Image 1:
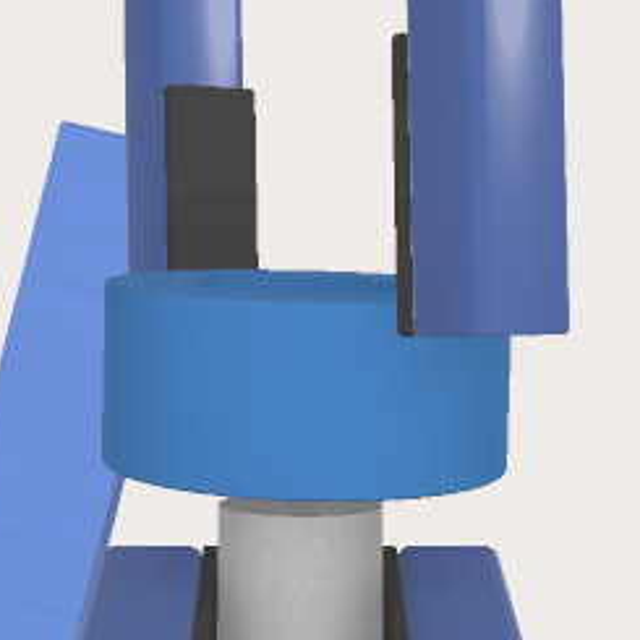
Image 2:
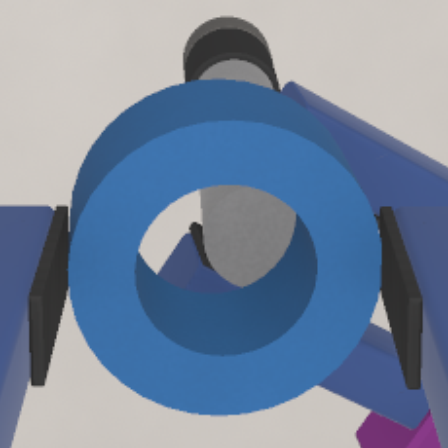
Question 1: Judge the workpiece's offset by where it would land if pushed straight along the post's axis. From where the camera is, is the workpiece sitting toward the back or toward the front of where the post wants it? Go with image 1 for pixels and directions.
back
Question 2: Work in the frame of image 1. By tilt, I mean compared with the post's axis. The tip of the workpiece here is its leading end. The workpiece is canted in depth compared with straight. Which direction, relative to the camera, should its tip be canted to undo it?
Toward the camera
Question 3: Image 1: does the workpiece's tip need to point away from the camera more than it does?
no
